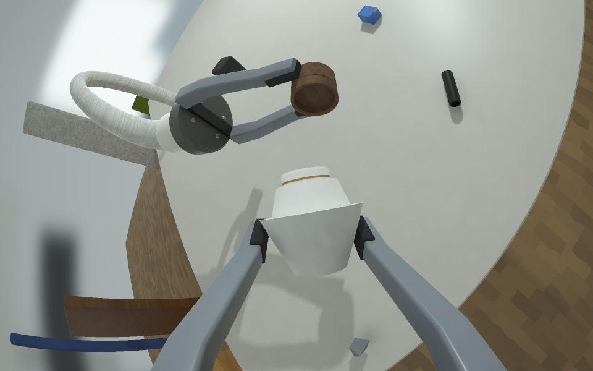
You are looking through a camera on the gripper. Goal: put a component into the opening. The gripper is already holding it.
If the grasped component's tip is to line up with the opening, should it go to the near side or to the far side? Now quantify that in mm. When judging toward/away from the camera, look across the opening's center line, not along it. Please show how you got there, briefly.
Tip at (304, 172), opening at (314, 100)
Gap along the axis ≈ 55.2 mm
Pushed straight in, it lands at (303, 101)
Its miss has a component of 0.2 px to the far side
Scale that way ≈ 1.01 px/mm
Offset = 0.2 / 1.01 = 0.2 mm
Final answer: Near side, 0.2 mm

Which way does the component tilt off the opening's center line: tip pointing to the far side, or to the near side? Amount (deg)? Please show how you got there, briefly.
If it were straight, the component would be seen about 62° from end-on
It's seen about 81° from end-on
Its back end leans 81 - 62 = 19° to the far side, so its tip points to the near side
Final answer: Near side, 19 degrees

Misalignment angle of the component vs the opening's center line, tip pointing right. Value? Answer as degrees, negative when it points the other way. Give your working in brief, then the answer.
Tip at (304, 172)
50 mm back along its center line: (319, 260)
If it were straight, that would be at (305, 262)
The difference has a component of 14.3 px right
At about 1.91 px/mm, that's 14.3 / 1.91 = 7.5 mm
Its back end leans asin(7.5 / 50) = 9° that way, so its tip points left
Final answer: -9

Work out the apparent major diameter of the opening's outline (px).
40 px

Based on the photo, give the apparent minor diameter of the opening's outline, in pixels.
28 px

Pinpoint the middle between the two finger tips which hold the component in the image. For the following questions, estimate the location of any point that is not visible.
(310, 227)

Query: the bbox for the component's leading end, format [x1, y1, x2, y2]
[281, 166, 327, 177]

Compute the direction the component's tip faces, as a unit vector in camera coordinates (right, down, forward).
[-0.17, -0.98, 0.11]
